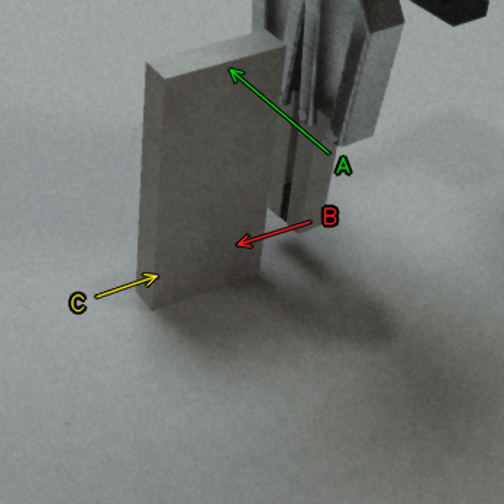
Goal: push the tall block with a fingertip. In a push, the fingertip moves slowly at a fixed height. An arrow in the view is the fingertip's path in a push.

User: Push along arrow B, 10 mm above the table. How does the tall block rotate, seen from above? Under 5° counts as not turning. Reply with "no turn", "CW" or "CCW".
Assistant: no turn
